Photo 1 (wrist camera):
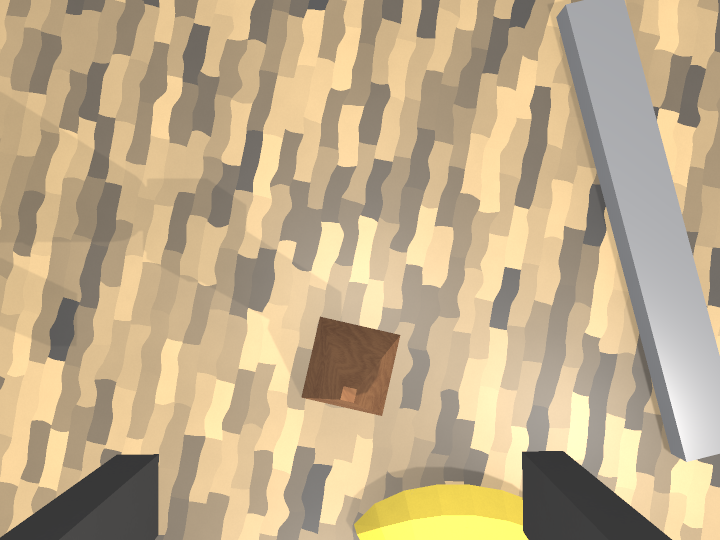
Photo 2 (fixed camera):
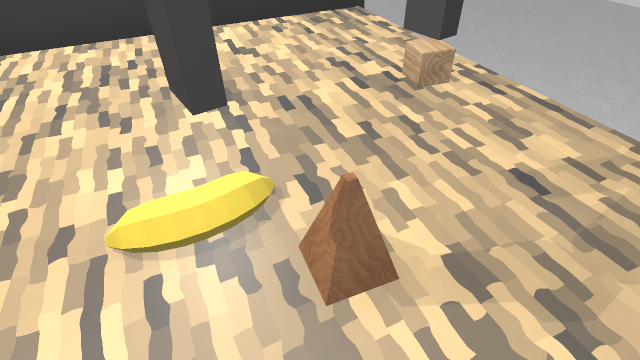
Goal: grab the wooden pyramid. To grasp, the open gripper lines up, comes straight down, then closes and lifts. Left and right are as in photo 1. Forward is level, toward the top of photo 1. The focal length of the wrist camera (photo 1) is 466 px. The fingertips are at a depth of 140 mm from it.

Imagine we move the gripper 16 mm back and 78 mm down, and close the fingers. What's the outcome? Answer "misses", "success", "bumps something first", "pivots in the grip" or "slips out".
misses

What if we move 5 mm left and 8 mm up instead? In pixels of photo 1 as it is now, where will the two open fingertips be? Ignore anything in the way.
(130, 507) and (516, 504)

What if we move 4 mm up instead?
(153, 500) and (527, 497)

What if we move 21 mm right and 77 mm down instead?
(274, 419) and (507, 417)

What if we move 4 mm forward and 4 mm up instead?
(152, 486) and (527, 483)
